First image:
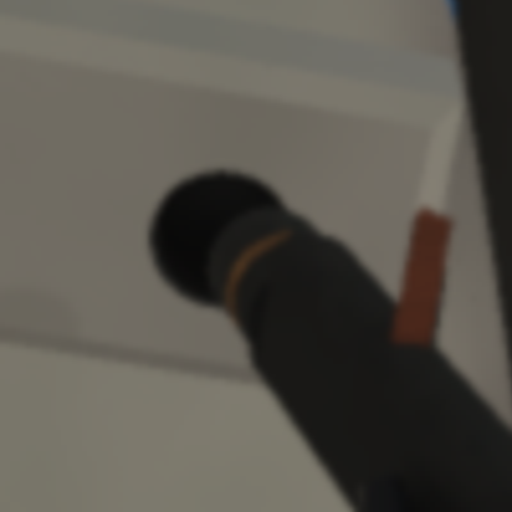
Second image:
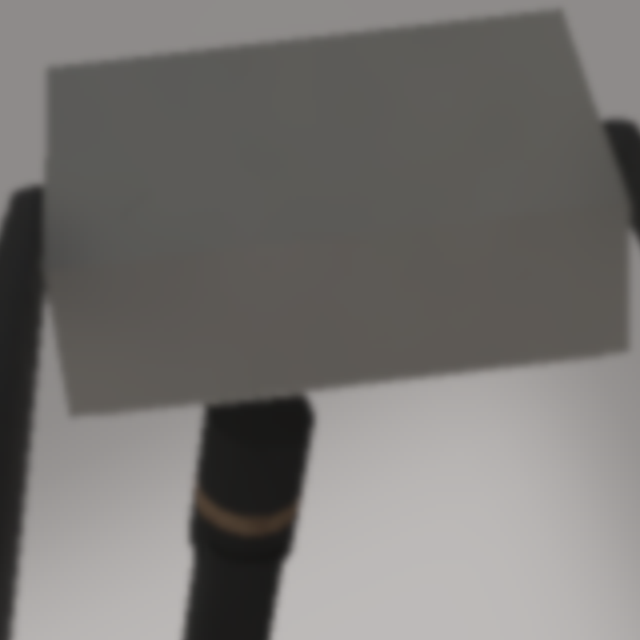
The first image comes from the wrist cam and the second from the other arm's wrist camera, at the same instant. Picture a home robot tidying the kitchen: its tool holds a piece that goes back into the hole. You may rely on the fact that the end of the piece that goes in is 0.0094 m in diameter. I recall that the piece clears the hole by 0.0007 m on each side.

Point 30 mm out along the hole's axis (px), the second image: (318, 581)
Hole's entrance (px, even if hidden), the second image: (289, 308)
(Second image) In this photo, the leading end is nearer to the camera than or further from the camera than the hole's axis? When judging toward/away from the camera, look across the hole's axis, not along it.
Further
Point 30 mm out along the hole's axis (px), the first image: (217, 365)
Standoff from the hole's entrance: 12 mm
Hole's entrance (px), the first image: (222, 240)
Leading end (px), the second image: (260, 409)
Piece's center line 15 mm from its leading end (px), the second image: (241, 534)
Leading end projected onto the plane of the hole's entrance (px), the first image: (267, 219)
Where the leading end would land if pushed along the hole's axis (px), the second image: (246, 295)
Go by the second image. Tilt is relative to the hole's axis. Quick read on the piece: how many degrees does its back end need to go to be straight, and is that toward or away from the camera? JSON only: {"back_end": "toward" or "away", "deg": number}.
{"back_end": "toward", "deg": 4.2}
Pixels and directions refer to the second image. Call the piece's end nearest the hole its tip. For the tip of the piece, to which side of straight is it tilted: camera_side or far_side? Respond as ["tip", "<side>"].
["tip", "camera_side"]
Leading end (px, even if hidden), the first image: (267, 265)
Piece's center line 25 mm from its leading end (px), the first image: (343, 361)
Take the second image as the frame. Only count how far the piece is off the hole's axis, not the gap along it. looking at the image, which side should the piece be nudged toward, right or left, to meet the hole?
right
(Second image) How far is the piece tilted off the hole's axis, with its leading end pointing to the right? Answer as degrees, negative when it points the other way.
11.3
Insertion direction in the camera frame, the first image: [-0.08, -0.34, 0.94]
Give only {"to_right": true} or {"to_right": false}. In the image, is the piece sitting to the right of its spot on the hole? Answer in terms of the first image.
{"to_right": true}
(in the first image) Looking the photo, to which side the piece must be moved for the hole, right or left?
Left
